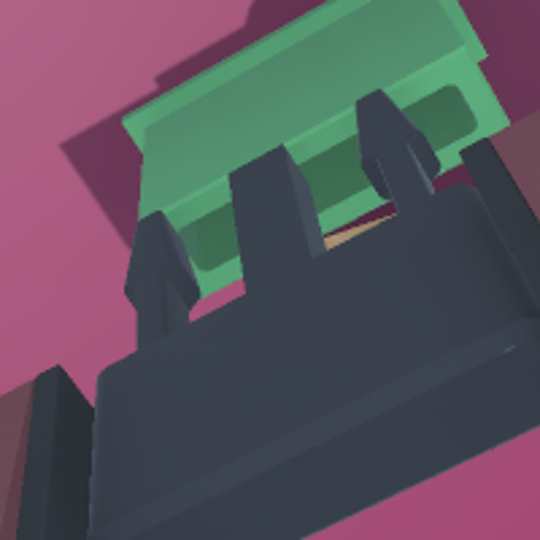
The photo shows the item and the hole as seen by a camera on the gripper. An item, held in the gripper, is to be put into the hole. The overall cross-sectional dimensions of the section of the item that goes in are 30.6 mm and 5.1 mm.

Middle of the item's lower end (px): [267, 176]
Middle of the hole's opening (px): [324, 181]
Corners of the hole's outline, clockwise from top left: [173, 232], [455, 80], [481, 127], [202, 275]
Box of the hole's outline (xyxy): [173, 80, 481, 275]
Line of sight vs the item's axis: 27°
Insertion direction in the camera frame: [0.03, -0.35, 0.94]

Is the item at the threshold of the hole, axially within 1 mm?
Yes
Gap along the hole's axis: 0 mm
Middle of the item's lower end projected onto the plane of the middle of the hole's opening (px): [267, 174]
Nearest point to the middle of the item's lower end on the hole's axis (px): [324, 182]

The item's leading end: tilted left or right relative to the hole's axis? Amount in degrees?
Left, 1°

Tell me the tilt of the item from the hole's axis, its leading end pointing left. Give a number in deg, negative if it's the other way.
1

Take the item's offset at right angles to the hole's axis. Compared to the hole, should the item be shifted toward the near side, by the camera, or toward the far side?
Toward the far side, 2 mm.

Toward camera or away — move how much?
2 mm away from the camera.

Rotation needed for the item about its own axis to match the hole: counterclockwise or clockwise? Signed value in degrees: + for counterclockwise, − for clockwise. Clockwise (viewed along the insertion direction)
0

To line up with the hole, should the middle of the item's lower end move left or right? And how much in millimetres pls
Right, 5 mm

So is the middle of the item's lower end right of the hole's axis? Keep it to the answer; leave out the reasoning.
No

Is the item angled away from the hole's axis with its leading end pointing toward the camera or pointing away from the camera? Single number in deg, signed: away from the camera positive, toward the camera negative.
-2

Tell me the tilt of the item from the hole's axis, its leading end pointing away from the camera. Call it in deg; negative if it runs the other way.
-2
